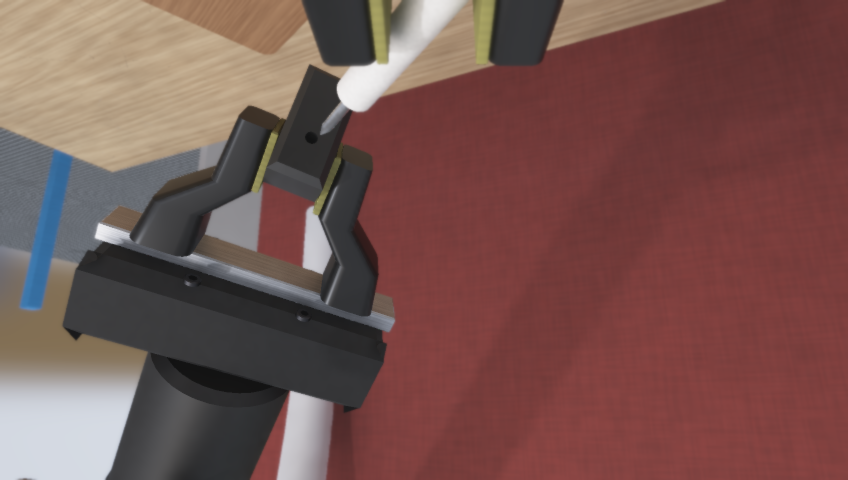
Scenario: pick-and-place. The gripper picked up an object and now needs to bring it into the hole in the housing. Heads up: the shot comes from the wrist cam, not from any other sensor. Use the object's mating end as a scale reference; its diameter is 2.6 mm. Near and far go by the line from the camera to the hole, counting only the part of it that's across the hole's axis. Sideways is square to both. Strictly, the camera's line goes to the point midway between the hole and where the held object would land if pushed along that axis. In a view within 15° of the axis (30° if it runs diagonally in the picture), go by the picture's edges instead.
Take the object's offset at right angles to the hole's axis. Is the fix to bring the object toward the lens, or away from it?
Away from the lens, 5.3 mm.

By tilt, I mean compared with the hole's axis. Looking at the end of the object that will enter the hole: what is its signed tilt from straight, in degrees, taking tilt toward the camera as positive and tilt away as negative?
12°

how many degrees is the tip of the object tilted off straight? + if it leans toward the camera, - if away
+12°

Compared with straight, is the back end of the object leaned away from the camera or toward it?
Away from the camera

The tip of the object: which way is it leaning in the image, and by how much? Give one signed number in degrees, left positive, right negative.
8°

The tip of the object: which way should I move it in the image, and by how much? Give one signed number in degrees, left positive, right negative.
-8°
